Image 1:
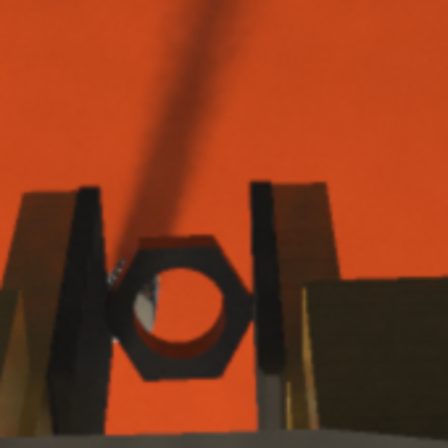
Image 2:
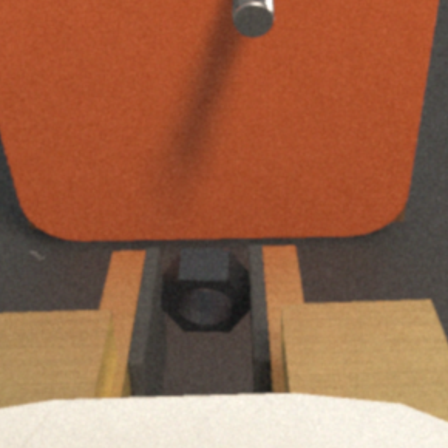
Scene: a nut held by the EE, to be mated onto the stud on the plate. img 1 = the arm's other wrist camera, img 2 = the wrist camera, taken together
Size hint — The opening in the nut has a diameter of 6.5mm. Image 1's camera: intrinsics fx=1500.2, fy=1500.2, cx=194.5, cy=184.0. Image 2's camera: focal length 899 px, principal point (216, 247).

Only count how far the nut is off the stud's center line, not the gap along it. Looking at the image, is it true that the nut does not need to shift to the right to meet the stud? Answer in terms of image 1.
Yes

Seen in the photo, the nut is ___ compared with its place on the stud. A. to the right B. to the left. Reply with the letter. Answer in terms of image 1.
A

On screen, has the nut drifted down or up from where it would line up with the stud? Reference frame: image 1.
Up

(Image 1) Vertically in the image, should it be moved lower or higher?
Lower
